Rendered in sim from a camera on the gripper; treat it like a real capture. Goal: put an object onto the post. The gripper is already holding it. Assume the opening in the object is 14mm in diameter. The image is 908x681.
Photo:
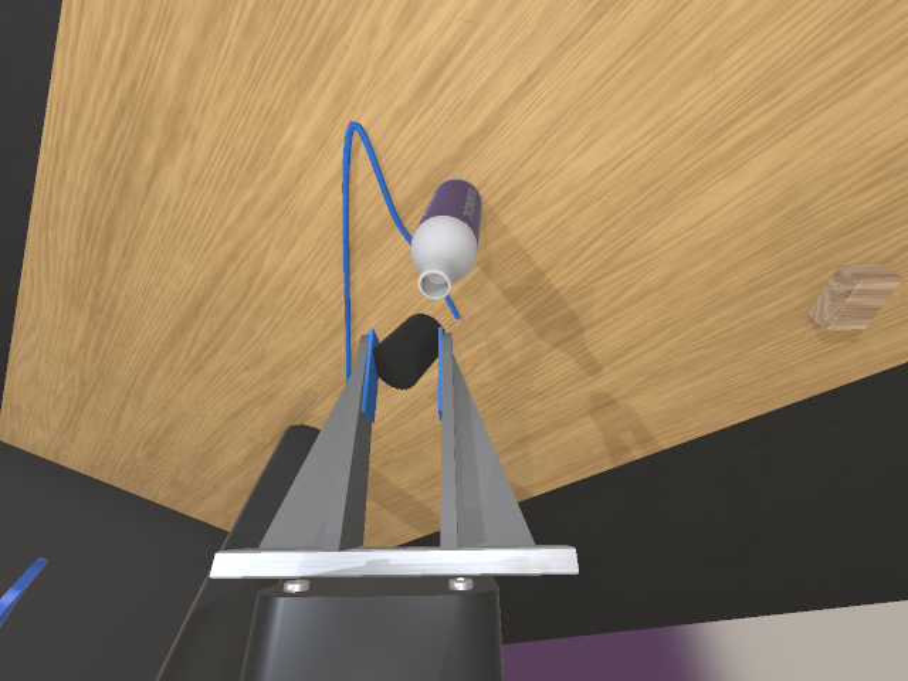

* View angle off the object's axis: 43°
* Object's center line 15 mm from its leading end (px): (405, 355)
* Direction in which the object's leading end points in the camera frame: [0.41, -0.50, 0.76]
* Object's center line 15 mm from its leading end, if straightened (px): (418, 361)
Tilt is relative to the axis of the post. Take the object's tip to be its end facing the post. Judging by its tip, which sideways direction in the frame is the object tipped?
Right
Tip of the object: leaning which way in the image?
Right
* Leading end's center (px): (425, 334)
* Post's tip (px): (434, 285)
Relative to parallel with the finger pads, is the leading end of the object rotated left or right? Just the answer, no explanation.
Right
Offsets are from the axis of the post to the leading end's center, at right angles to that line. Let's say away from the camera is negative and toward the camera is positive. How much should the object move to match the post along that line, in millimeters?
+12.9 mm
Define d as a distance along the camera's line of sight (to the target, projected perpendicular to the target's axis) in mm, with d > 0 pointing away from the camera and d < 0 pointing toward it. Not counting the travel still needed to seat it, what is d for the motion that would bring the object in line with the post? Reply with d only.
-12.9
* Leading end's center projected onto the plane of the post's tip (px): (431, 313)
